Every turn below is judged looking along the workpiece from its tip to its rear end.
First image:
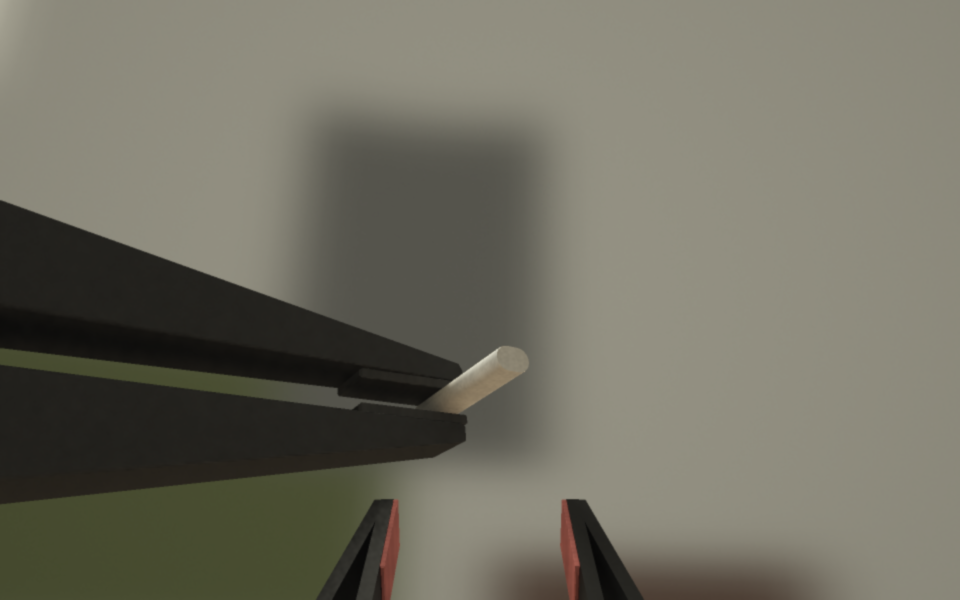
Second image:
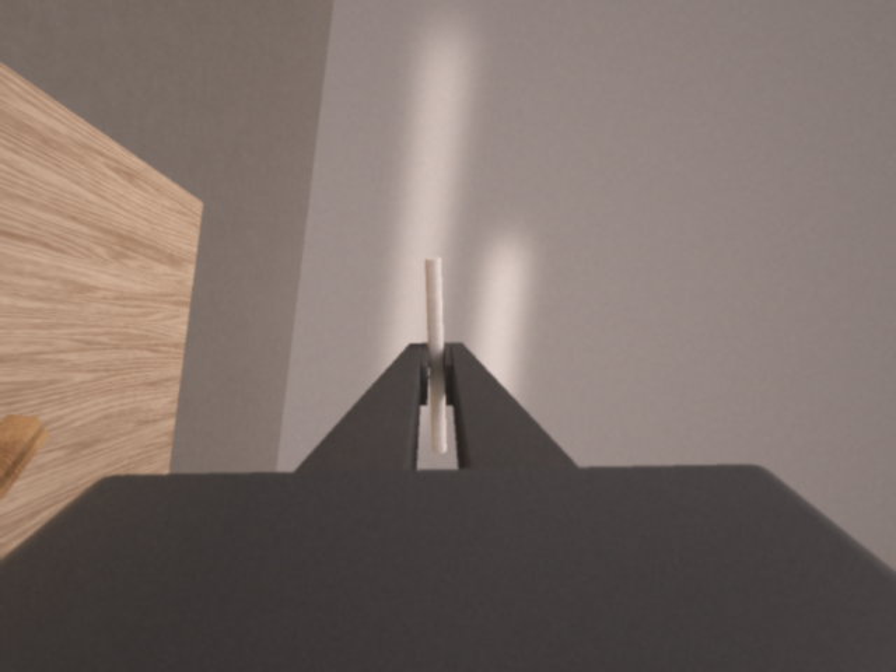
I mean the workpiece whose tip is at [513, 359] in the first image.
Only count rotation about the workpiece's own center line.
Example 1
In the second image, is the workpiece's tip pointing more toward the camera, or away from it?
away
